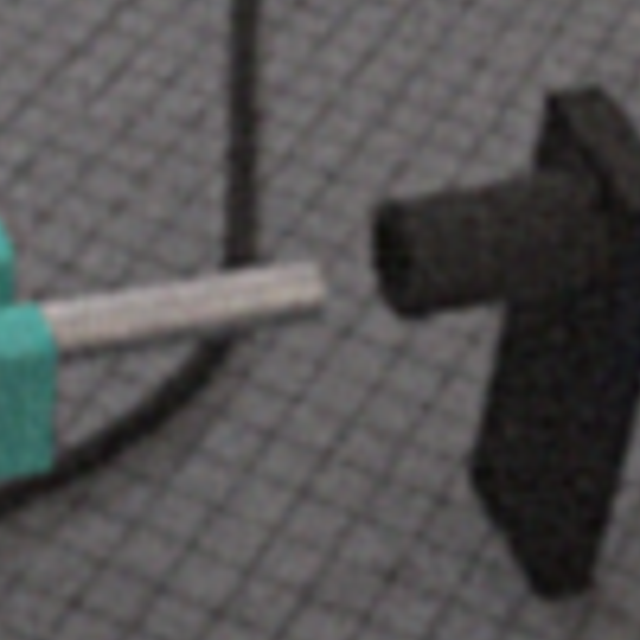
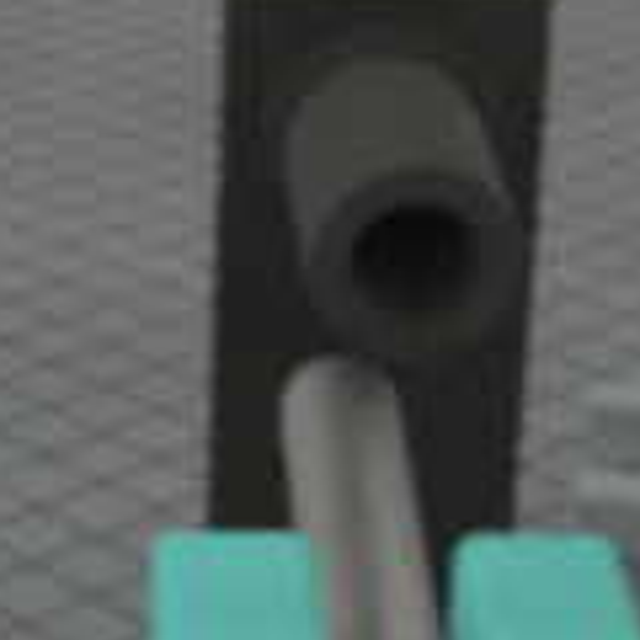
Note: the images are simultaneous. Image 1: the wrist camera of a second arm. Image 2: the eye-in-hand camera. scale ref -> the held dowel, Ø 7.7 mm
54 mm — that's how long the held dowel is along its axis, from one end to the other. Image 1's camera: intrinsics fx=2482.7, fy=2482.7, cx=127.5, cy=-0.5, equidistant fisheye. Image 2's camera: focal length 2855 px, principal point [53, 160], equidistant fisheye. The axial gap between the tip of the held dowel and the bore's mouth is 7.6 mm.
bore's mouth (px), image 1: [393, 261]
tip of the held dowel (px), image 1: [313, 290]
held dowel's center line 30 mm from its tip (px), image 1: [83, 329]
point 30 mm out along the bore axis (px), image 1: [162, 302]
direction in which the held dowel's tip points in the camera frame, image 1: [0.95, -0.12, 0.29]
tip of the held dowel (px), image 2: [339, 408]
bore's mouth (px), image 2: [415, 266]
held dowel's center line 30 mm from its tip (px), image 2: [369, 620]
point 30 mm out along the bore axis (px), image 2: [465, 448]
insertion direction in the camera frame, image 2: [0.02, -0.33, 0.94]
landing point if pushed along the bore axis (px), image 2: [331, 364]
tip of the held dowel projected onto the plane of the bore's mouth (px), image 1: [368, 280]

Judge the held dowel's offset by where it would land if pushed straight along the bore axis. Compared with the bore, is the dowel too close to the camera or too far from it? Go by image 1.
Too far

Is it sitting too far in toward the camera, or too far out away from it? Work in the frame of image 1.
Too far out away from it

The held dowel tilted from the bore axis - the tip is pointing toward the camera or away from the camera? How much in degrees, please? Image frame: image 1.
toward, 1°
